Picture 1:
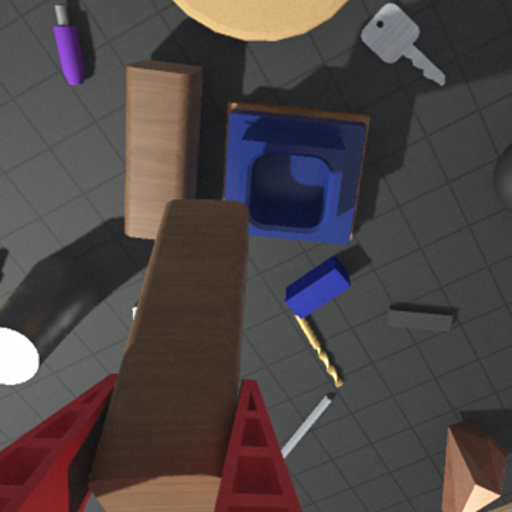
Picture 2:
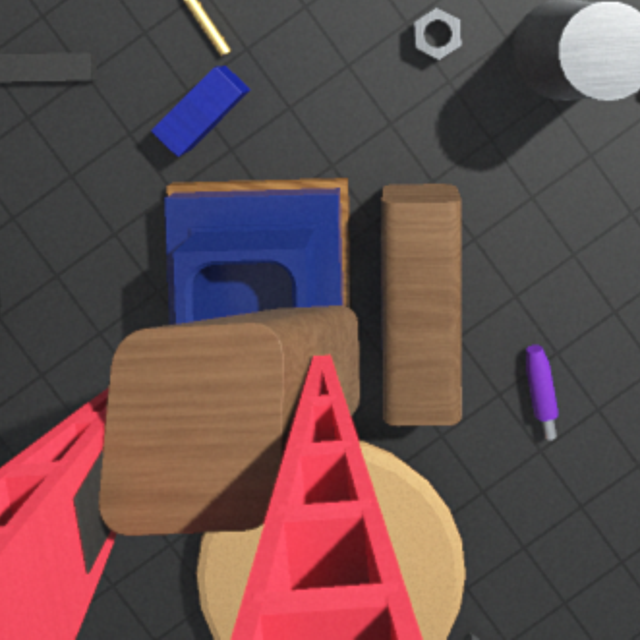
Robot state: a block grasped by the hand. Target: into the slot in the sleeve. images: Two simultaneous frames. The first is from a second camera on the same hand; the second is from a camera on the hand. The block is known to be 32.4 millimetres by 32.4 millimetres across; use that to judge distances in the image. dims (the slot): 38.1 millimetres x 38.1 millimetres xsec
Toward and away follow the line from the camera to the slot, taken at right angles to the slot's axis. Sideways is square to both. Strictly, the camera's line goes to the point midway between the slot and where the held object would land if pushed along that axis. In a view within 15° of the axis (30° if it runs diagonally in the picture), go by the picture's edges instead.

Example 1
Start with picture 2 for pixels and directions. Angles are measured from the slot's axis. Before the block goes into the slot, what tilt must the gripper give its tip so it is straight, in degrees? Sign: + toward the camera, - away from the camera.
+18°

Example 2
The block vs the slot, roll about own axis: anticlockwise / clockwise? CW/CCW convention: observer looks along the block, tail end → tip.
Anticlockwise

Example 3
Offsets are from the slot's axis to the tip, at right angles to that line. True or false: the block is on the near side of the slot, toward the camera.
True

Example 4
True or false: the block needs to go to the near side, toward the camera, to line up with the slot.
False
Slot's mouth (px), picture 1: [288, 193]
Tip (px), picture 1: [208, 227]
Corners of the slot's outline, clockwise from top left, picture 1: [252, 152], [331, 160], [322, 231], [247, 224]
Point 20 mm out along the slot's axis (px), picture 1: [287, 210]
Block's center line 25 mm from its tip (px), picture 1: [200, 279]
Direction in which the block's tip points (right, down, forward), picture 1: [-0.05, -0.63, 0.77]
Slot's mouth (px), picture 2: [241, 315]
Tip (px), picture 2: [307, 362]
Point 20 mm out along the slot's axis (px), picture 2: [226, 341]
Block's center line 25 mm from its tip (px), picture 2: [287, 373]
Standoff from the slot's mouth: 39.8 mm
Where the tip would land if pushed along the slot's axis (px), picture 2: [323, 308]
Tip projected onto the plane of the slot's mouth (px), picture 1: [225, 191]
